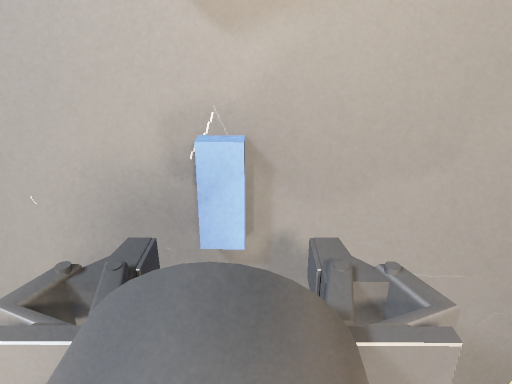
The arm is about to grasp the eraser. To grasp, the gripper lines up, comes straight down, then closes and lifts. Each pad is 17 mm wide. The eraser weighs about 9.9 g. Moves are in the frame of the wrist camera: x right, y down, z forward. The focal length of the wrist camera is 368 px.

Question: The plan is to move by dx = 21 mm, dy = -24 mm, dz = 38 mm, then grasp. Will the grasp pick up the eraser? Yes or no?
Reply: No

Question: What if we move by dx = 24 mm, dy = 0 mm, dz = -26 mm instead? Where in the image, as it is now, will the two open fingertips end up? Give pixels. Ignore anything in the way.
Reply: (219, 273) and (405, 273)

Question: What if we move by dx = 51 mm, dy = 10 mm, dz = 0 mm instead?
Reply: (298, 284) and (448, 285)

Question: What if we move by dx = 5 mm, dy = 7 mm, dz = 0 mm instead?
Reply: (173, 276) and (322, 276)
